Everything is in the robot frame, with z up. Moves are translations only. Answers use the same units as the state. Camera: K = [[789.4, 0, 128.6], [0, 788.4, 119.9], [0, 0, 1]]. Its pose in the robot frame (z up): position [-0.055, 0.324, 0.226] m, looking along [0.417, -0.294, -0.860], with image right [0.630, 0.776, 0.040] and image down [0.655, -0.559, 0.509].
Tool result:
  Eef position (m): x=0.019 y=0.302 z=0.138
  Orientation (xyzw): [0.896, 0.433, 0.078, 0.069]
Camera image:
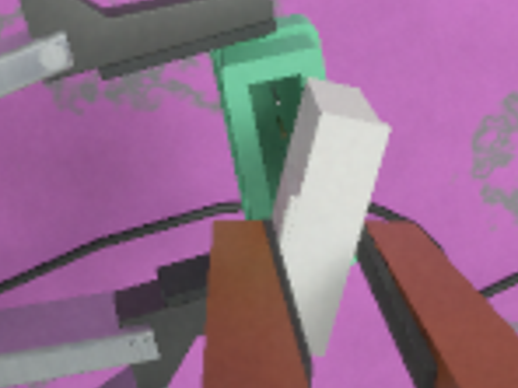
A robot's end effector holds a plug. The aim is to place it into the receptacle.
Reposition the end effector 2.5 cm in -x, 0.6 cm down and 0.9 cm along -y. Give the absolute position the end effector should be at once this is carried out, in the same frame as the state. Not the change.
x=-0.006 y=0.293 z=0.132
